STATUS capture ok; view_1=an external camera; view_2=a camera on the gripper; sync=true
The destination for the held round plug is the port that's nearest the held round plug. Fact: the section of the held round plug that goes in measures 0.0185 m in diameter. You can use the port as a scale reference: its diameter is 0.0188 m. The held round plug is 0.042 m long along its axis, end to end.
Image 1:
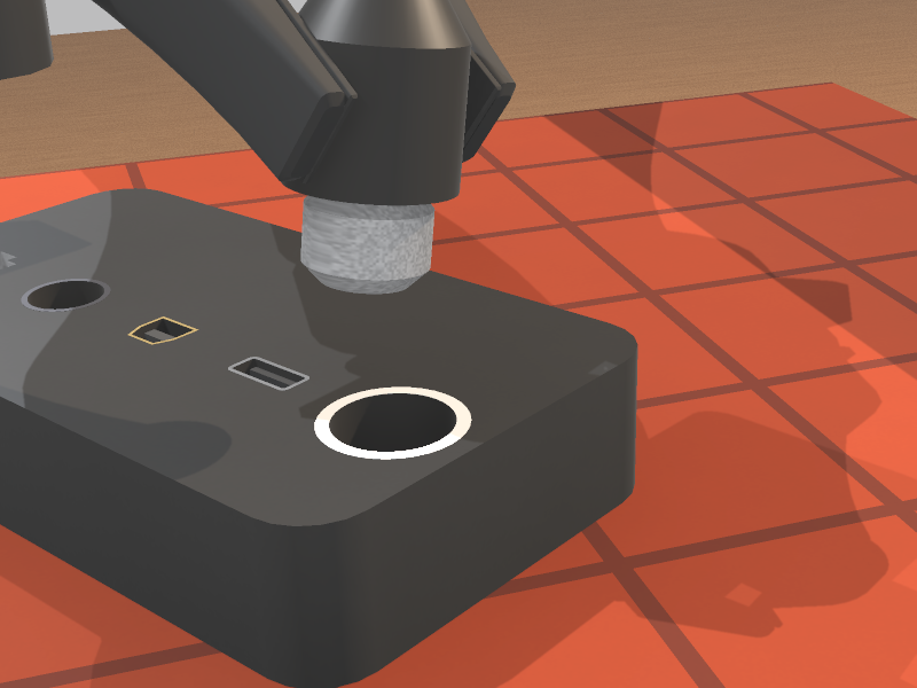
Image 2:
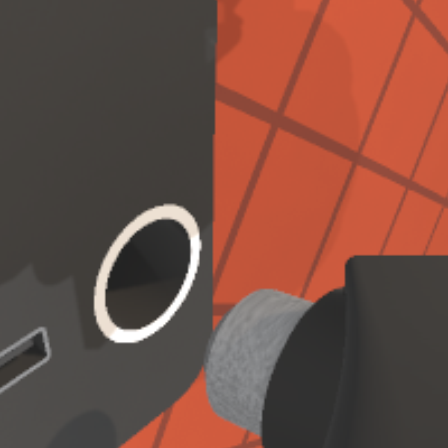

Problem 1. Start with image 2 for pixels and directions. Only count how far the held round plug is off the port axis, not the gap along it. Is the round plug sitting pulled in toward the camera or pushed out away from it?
Pulled in toward the camera, 3.3 mm.
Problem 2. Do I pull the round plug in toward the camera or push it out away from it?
Push it out away from the camera, 3.3 mm.
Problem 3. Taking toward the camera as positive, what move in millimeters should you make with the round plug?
-3.3 mm
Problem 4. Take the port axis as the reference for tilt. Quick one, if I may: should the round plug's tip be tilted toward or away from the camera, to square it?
Toward
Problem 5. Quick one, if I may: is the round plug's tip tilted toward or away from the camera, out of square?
Away
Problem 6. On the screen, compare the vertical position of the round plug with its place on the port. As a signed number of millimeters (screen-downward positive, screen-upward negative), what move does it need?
-3.2 mm
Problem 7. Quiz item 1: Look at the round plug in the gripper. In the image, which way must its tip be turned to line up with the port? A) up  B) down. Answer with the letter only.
A
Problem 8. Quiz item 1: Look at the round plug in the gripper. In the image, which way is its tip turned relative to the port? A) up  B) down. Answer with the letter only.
B
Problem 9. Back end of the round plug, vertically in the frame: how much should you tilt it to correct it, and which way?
6°, down
